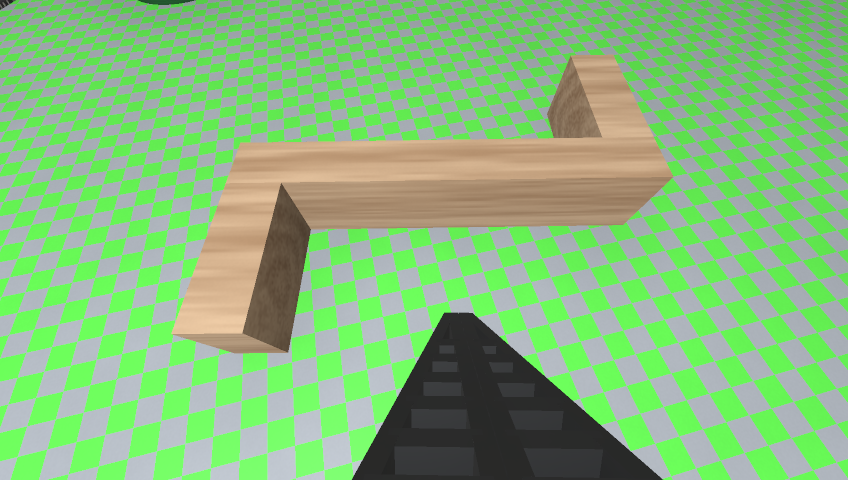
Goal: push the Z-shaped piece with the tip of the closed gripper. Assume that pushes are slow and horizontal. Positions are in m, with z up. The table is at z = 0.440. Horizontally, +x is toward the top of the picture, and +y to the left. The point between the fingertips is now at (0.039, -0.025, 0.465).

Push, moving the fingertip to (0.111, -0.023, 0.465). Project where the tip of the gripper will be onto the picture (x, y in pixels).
(445, 154)

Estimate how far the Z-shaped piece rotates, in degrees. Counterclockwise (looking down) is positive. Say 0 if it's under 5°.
0
